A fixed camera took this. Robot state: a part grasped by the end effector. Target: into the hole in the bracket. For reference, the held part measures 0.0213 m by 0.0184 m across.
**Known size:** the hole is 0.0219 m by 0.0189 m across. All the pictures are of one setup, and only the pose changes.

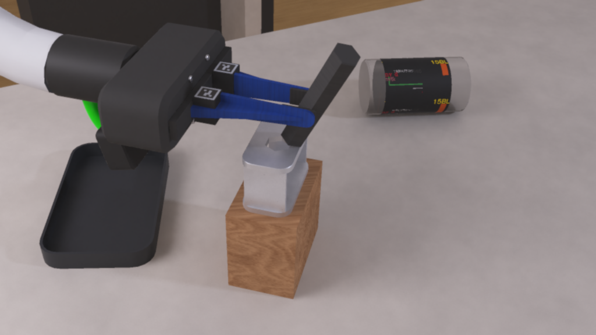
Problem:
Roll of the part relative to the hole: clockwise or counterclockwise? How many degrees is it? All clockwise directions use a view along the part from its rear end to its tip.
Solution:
6° clockwise
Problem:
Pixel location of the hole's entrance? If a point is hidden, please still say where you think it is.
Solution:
(278, 143)
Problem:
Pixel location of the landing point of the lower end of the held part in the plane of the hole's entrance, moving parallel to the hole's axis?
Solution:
(292, 141)

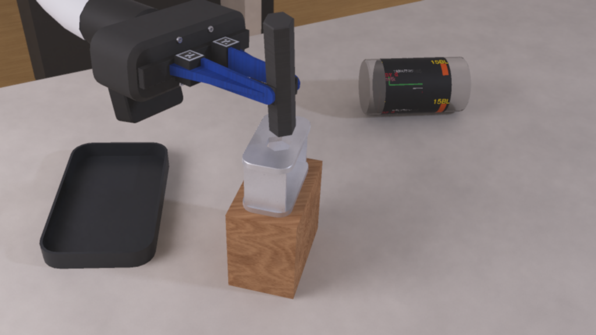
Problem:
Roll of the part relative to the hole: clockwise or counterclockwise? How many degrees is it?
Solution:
2° clockwise
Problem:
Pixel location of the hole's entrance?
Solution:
(278, 143)
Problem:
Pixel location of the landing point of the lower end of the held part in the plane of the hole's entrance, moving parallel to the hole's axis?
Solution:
(282, 141)

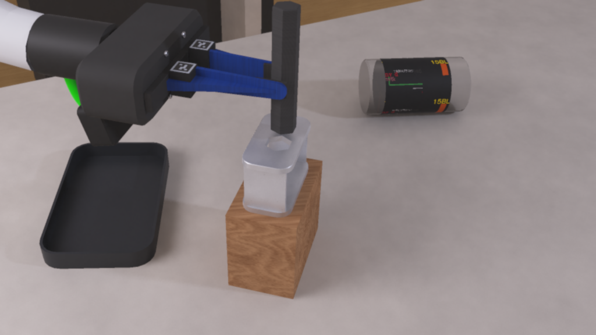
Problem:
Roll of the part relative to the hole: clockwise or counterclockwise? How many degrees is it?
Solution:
0°
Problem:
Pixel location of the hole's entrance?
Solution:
(278, 143)
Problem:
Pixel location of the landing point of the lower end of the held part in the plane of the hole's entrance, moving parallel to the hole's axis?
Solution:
(283, 134)

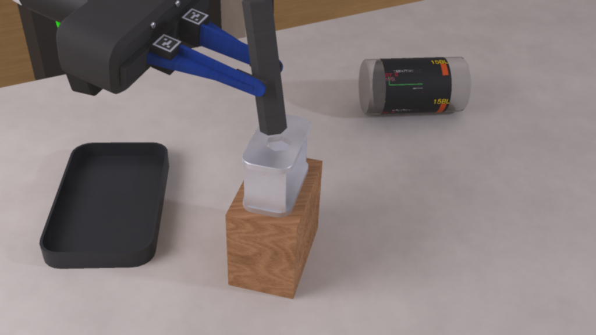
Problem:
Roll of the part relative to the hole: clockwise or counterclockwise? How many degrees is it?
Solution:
9° clockwise
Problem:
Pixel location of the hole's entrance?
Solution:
(278, 143)
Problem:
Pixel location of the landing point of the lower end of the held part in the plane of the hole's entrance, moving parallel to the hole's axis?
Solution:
(273, 144)

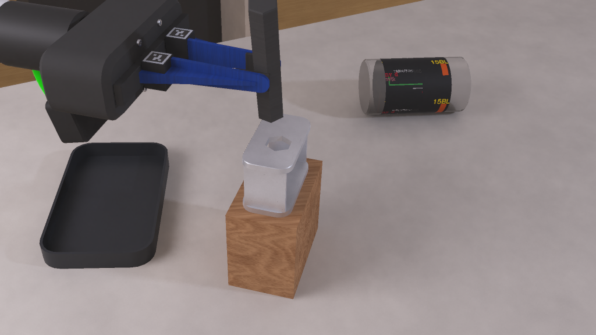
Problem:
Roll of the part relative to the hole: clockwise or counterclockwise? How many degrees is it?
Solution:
17° counterclockwise
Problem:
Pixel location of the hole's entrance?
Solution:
(278, 143)
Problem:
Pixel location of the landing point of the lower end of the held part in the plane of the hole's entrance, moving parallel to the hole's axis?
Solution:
(270, 146)

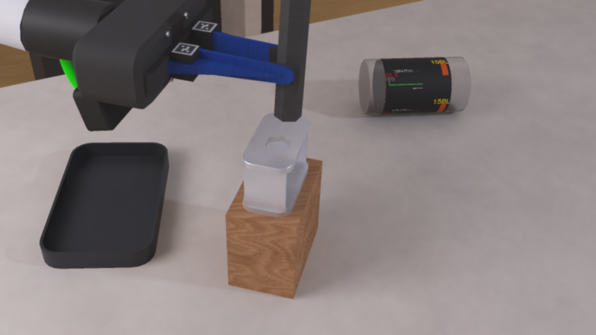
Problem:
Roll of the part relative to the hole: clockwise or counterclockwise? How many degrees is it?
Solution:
10° clockwise
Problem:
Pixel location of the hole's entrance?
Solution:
(278, 143)
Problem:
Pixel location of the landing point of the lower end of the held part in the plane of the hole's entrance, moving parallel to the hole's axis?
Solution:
(286, 144)

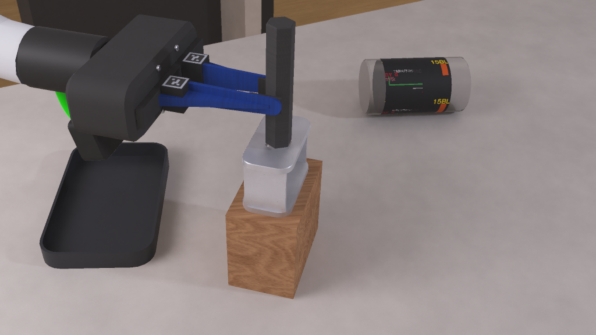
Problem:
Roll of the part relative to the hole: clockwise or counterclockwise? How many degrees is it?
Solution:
0°
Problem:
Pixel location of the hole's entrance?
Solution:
(278, 143)
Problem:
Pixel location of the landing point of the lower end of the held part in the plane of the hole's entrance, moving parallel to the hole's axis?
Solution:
(278, 143)

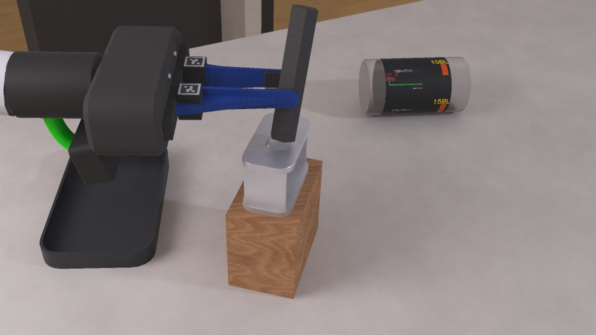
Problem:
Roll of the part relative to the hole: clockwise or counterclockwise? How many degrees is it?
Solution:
18° counterclockwise
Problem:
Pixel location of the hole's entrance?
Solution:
(278, 143)
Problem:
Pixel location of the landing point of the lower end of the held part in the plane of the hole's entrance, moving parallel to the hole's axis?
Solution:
(282, 145)
